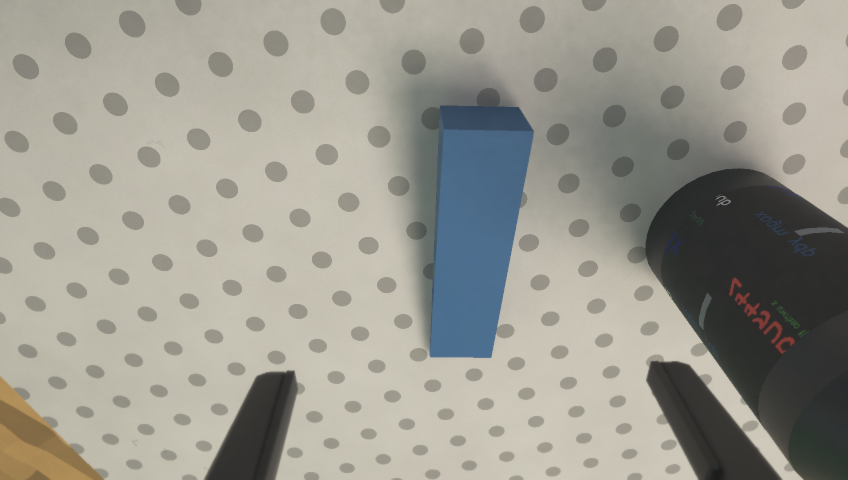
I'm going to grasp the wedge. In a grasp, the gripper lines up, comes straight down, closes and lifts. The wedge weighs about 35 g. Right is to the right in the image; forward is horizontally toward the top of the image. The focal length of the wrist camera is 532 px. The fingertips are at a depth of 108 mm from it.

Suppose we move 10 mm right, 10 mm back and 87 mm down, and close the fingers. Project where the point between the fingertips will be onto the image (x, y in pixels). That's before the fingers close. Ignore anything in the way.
(476, 217)

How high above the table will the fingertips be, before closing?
6 mm

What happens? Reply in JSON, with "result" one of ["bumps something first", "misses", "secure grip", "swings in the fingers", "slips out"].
{"result": "secure grip"}

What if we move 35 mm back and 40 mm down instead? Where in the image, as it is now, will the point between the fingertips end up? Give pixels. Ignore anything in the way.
(454, 364)

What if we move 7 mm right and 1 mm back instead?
(504, 379)

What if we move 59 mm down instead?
(453, 232)

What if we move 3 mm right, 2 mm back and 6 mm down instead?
(482, 361)
